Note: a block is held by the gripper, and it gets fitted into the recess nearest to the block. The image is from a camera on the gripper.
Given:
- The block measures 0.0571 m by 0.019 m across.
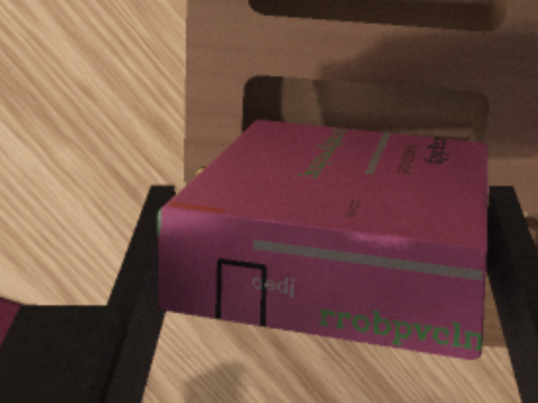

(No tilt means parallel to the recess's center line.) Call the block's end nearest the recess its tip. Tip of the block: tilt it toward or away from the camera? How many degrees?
Toward, 18°
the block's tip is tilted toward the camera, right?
no
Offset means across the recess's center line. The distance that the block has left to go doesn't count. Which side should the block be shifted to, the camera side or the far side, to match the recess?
The camera side, 2.9 mm.
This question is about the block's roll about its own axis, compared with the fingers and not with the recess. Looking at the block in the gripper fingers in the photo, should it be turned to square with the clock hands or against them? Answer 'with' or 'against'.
against
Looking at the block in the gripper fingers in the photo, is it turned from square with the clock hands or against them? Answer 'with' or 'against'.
with
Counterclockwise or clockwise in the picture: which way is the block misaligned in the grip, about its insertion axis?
clockwise
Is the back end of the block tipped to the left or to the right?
left
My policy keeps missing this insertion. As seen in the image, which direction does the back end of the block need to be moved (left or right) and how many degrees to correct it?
Right, 11 degrees
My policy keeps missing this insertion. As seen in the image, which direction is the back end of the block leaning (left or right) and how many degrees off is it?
Left, 11 degrees
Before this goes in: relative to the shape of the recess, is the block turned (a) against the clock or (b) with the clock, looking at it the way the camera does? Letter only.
a
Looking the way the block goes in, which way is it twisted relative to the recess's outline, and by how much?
Counterclockwise, 5°
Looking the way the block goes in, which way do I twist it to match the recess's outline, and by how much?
Clockwise, 5°
